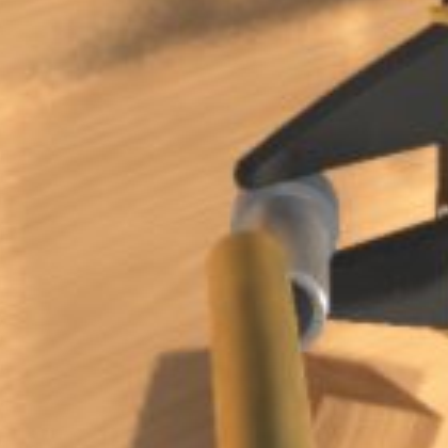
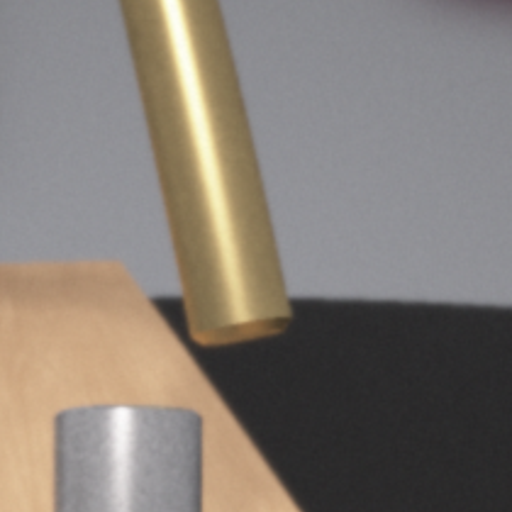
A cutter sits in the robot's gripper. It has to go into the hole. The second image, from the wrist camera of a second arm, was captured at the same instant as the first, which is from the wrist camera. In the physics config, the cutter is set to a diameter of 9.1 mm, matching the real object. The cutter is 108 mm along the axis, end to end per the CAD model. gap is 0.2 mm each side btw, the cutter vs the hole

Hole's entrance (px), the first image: [275, 313]
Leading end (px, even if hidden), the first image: [246, 259]
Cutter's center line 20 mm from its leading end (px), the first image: [257, 364]
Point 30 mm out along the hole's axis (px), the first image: [263, 433]
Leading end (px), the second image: [243, 337]
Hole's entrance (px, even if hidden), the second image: [127, 413]
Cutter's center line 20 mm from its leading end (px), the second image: [198, 127]
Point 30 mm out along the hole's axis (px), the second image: [128, 93]
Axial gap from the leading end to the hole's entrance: 7.3 mm
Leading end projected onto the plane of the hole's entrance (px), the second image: [244, 417]
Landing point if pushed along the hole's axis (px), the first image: [250, 237]
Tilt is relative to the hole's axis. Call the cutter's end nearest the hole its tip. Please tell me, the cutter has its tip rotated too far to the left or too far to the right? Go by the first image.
Too far to the left.
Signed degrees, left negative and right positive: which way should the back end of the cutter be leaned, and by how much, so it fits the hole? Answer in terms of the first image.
-8°
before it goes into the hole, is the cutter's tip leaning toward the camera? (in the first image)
yes
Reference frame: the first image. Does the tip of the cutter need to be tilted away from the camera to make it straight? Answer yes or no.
yes
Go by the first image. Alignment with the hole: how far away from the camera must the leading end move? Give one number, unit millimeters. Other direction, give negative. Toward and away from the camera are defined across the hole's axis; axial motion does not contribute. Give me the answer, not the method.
9.7
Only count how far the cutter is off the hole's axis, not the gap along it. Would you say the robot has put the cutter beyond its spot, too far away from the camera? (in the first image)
No
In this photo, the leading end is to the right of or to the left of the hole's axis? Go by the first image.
Left
